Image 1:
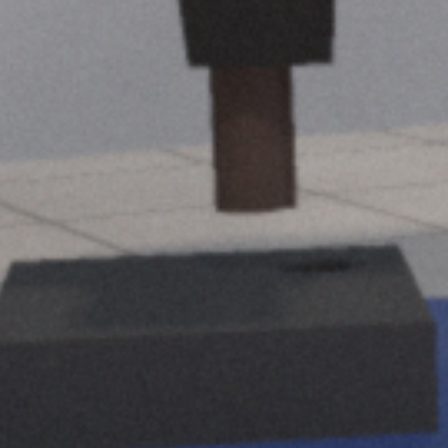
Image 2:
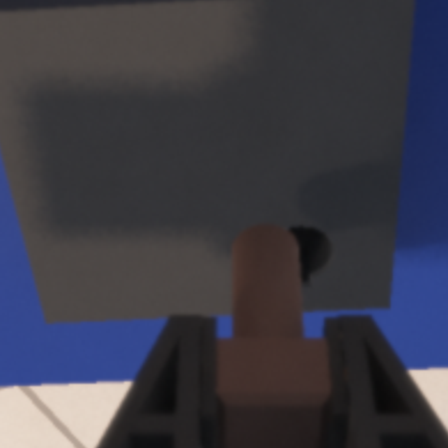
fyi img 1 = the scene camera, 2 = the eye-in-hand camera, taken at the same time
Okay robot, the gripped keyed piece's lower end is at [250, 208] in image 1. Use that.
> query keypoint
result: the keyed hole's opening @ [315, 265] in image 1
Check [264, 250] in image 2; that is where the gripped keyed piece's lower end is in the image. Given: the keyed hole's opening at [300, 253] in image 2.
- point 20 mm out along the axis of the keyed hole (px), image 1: [310, 115]
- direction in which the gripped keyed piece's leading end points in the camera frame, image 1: [0.01, 0.98, 0.17]
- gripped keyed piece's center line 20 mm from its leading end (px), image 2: [269, 355]
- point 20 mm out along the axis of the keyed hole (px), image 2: [307, 349]
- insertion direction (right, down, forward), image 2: [0.00, -0.73, 0.68]
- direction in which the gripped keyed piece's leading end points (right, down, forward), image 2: [0.00, -0.73, 0.68]
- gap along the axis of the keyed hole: 9 mm
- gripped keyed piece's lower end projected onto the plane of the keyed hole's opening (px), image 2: [263, 210]
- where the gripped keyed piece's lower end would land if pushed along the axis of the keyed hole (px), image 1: [253, 275]
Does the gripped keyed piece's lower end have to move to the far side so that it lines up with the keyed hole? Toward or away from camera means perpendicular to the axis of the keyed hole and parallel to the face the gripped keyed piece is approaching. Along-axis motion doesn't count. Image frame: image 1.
yes
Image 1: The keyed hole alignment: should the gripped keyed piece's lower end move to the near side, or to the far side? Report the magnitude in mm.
far side, 5 mm
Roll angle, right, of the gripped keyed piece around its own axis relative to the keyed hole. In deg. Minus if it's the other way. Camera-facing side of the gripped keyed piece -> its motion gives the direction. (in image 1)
-3
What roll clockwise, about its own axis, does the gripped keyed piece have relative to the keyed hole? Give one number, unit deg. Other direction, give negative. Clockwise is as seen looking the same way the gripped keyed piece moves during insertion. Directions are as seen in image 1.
+3
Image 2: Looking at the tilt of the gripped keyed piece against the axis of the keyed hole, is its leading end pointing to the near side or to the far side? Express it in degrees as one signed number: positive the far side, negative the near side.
0
